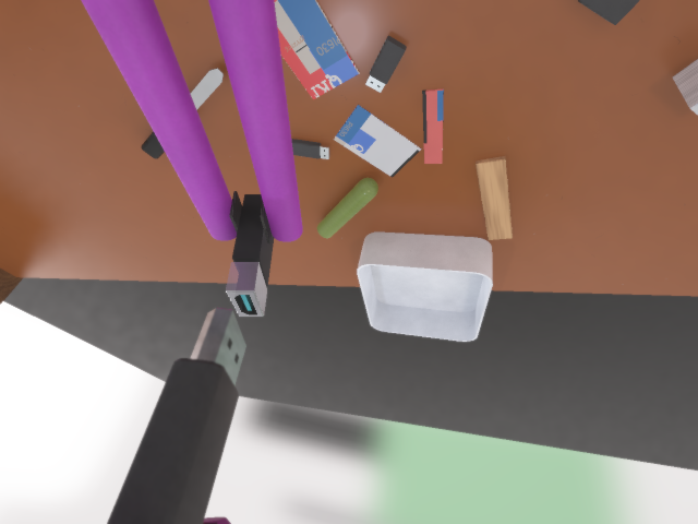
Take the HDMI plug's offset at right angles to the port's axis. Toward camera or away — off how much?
41 mm toward the camera.

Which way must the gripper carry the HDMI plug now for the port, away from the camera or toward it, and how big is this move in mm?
Away from the camera, 41 mm.

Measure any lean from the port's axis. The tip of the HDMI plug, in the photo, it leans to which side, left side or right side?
right

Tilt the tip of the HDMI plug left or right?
Left

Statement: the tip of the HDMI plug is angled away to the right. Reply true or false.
true

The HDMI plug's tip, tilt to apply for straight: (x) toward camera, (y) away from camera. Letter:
x
